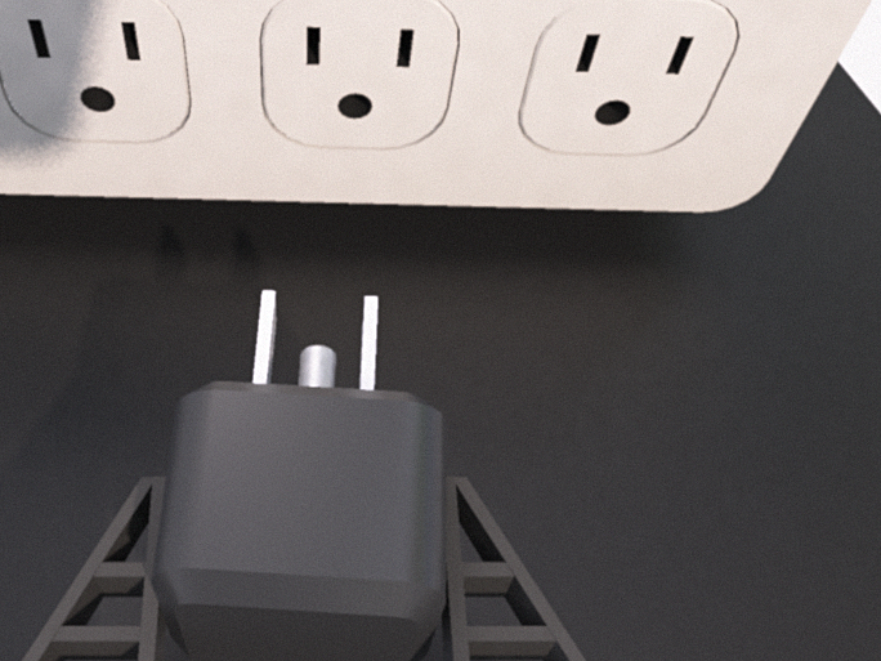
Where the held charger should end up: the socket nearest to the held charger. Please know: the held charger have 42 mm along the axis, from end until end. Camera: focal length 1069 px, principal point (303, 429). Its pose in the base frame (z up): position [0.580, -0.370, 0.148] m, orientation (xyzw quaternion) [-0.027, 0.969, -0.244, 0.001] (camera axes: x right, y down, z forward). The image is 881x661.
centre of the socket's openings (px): (357, 75)
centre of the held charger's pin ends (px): (319, 328)
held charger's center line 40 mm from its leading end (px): (297, 624)
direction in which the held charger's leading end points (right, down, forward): [0.07, -0.88, 0.47]
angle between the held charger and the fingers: 4°
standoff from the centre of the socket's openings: 39.1 mm
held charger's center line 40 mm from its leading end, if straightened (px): (313, 625)
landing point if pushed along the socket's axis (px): (324, 107)
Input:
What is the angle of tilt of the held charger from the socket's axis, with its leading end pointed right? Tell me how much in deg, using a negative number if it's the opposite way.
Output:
2
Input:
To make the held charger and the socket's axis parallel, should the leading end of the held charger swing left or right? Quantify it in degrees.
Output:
left, 2°
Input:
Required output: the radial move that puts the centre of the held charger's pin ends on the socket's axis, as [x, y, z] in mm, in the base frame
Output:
[-4.6, -0.1, 6.3]
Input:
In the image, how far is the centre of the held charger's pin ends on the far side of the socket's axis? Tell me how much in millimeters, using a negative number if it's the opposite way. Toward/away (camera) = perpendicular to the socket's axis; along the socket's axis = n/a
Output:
6.2
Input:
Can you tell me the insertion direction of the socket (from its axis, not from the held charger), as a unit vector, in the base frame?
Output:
[0.03, -1.00, 0.00]
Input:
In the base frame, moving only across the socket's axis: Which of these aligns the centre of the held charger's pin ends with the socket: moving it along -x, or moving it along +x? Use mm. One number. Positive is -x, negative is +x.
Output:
4.6
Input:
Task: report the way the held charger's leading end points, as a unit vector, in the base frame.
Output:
[-0.01, -1.00, 0.00]
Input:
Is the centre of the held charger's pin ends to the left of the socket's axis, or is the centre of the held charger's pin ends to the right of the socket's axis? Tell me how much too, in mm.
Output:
left, 4.8 mm
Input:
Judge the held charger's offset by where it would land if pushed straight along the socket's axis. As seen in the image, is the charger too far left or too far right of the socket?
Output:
Too far left
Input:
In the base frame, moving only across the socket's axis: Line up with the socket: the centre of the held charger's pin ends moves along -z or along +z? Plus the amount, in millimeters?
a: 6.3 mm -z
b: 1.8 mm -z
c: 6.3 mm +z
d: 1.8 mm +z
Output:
c
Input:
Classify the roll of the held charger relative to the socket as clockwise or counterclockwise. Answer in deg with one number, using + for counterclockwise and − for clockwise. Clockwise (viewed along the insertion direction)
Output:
1
